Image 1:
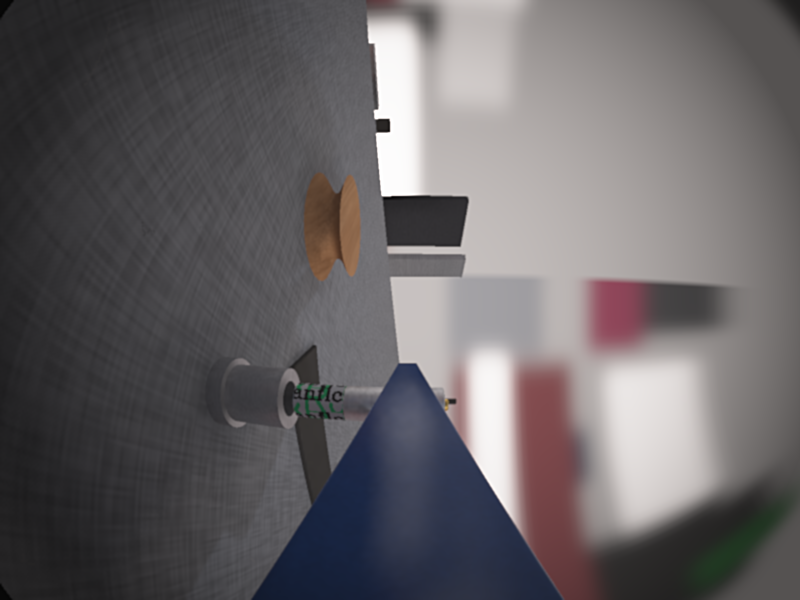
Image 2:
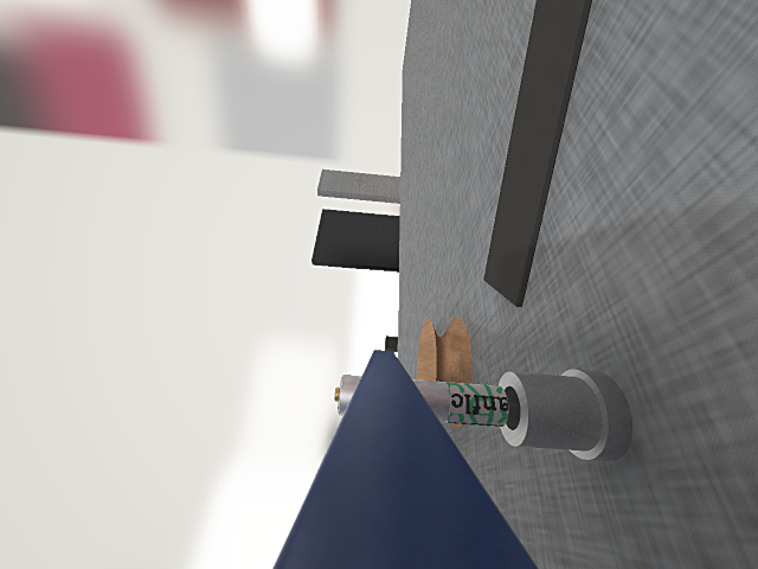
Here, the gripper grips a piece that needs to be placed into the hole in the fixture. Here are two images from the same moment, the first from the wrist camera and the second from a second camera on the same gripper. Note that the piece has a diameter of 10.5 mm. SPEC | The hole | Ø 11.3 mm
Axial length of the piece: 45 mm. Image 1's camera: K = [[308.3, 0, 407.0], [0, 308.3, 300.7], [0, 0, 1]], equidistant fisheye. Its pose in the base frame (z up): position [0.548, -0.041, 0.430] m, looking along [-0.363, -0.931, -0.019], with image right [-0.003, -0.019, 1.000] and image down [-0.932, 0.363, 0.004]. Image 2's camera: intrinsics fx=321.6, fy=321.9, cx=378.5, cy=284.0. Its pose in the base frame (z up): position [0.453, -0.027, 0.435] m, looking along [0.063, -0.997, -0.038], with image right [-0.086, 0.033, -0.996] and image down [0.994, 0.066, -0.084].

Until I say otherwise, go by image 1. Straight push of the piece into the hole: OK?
Yes. It's lined up and straight, so guide it straight in.
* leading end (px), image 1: [298, 399]
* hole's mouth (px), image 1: [290, 398]
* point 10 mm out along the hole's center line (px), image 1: [320, 401]
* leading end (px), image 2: [501, 405]
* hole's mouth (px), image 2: [510, 407]
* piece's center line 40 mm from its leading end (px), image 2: [354, 395]
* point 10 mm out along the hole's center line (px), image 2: [474, 405]
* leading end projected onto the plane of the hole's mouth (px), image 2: [510, 406]
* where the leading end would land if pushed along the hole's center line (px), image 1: [290, 398]
